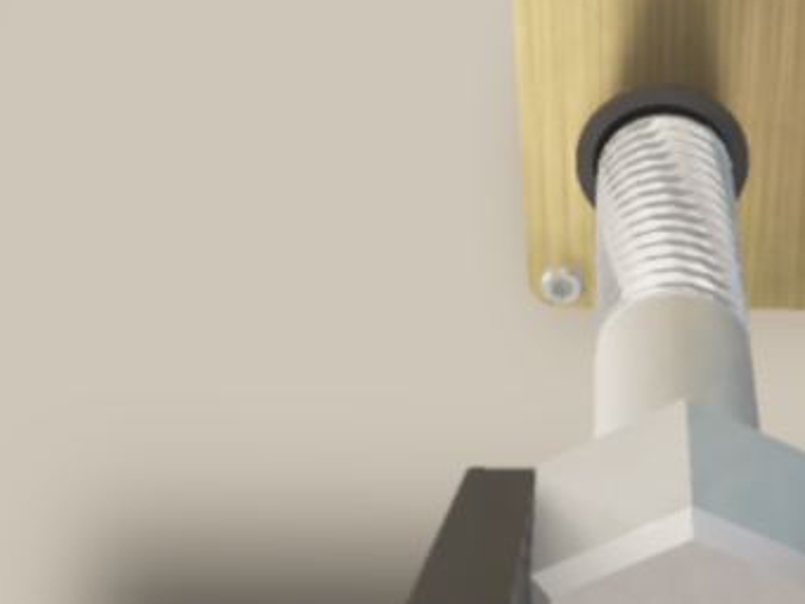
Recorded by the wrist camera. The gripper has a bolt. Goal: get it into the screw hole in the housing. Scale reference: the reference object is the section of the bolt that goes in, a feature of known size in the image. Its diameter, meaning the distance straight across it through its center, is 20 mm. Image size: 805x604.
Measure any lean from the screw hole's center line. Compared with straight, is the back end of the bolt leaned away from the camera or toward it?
Toward the camera
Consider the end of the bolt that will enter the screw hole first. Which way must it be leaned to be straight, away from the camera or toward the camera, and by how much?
Toward the camera, 2°
